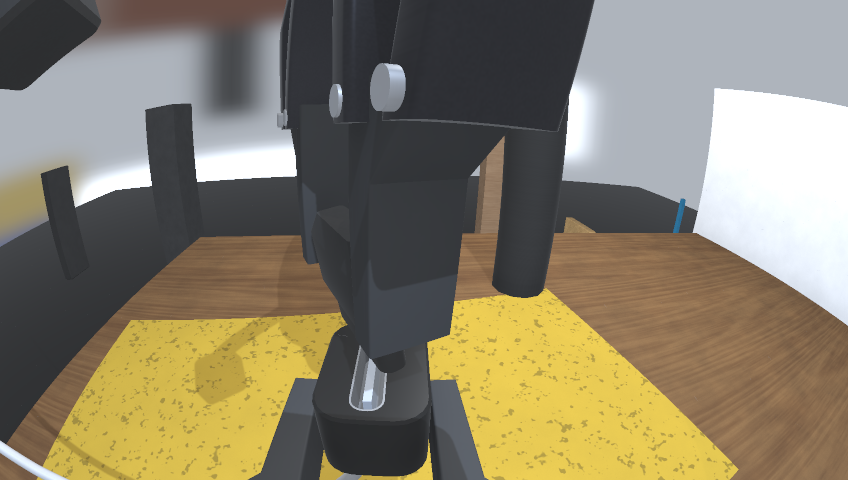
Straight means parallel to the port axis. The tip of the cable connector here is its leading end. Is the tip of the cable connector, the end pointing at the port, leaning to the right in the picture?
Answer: Yes

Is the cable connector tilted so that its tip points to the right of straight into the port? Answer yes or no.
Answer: yes

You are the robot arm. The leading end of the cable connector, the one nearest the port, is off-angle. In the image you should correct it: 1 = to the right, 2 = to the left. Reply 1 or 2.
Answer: 2

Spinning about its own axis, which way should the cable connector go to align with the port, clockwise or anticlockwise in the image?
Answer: It should go clockwise.

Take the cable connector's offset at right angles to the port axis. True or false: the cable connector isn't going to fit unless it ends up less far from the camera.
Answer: True

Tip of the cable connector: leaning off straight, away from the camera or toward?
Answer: Away

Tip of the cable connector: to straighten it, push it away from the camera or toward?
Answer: Toward
